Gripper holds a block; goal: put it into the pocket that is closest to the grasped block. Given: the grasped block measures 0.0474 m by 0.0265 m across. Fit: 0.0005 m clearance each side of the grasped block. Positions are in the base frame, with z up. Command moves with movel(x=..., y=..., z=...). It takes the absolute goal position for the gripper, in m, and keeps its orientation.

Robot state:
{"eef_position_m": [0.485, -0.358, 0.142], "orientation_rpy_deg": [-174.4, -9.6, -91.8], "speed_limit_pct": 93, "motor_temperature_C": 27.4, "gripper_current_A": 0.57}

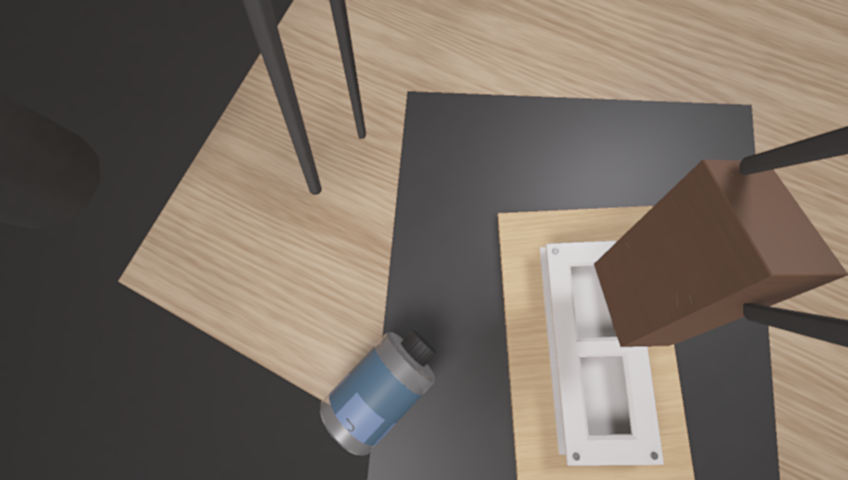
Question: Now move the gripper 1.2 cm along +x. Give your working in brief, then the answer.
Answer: Now at [0.485, -0.358, 0.142]
Move by [0.012, 0.000, 0.000]
x: 0.485 + 0.012 = 0.497
y: -0.358 + 0.000 = -0.358
z: 0.142 + 0.000 = 0.142
=> movel(x=0.497, y=-0.358, z=0.142)
